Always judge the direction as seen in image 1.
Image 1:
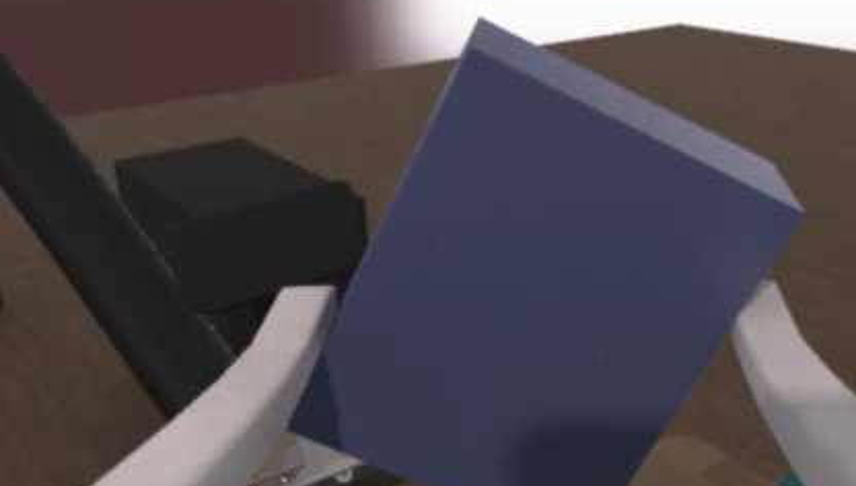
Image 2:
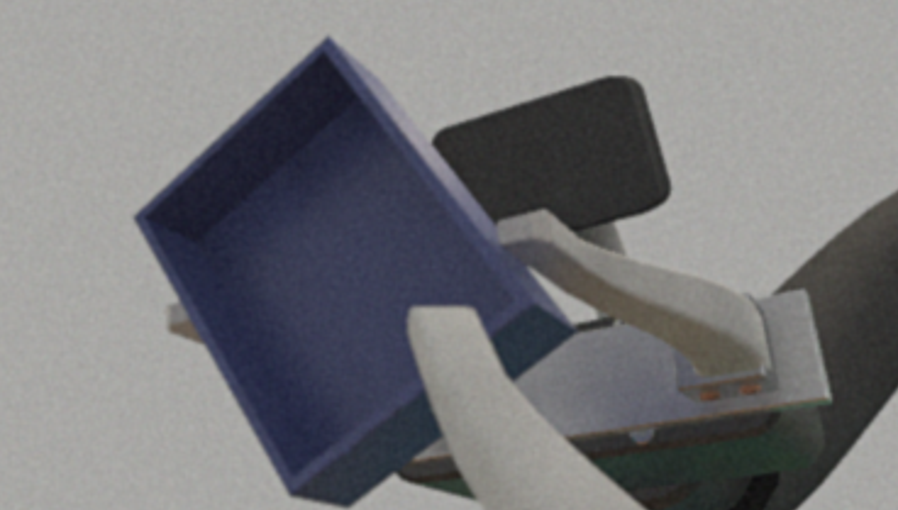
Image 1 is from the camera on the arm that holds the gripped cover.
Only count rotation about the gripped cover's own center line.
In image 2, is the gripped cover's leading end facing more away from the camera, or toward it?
Toward

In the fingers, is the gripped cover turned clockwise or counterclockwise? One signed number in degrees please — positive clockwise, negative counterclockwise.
28
